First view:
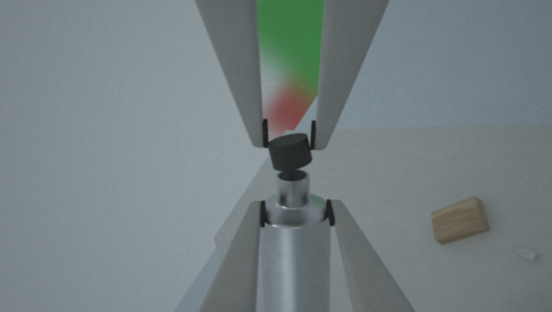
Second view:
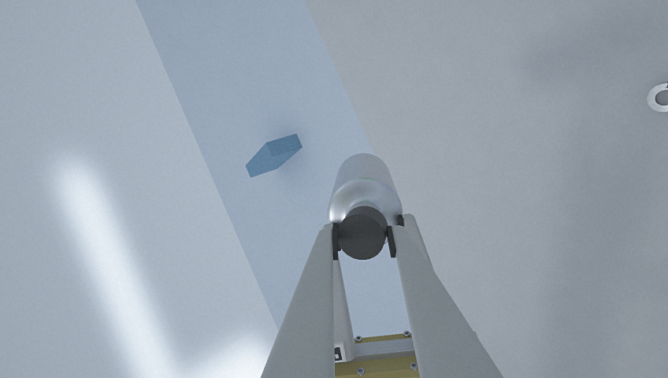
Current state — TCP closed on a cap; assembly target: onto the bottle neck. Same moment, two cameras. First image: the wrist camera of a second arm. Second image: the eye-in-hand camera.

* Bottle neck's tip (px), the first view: (292, 174)
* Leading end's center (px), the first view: (292, 163)
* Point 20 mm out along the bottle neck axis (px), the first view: (291, 139)
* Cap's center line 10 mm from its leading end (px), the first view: (288, 146)
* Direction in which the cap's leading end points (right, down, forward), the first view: [0.23, 0.93, 0.29]
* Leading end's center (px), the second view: (365, 227)
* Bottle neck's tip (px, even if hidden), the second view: (365, 227)
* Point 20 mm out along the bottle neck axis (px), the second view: (365, 242)
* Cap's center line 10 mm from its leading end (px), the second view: (361, 234)
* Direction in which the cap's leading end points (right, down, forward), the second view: [0.25, -0.24, 0.94]
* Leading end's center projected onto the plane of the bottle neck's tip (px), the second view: (365, 223)
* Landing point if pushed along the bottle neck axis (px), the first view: (293, 173)

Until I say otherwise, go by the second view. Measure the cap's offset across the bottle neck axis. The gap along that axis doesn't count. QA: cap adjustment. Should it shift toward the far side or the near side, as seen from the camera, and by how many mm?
Far side, 2 mm

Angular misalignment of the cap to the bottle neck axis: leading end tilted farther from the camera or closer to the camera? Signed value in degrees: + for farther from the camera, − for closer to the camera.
+0.6

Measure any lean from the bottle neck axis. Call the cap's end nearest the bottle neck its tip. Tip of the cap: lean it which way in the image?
Left
